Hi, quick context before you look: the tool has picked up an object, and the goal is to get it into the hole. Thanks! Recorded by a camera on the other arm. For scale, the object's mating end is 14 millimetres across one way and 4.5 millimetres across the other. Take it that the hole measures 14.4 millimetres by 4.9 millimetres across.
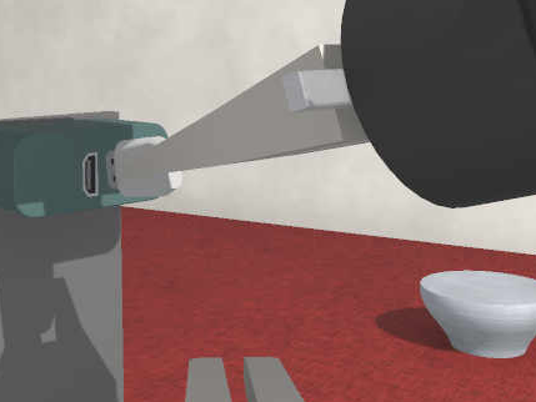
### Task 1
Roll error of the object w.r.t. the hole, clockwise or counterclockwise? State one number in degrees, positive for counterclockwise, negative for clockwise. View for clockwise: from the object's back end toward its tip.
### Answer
0
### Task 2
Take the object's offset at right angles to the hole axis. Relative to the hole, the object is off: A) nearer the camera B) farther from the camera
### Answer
A
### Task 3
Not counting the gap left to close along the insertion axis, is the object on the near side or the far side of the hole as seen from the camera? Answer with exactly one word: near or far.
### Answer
near
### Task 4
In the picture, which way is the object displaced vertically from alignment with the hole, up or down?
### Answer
Up
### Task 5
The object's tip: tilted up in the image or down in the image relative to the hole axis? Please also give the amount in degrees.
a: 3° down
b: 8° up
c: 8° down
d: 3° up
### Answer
c
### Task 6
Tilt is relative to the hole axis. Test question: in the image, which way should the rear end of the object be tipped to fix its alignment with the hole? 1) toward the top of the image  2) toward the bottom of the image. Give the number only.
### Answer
2
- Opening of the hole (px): [90, 174]
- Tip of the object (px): [111, 169]
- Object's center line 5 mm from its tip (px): [119, 169]
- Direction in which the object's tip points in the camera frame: [-0.60, 0.16, 0.78]
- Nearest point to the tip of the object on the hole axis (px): [111, 178]
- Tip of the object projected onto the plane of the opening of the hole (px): [89, 166]
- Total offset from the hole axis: 3 mm
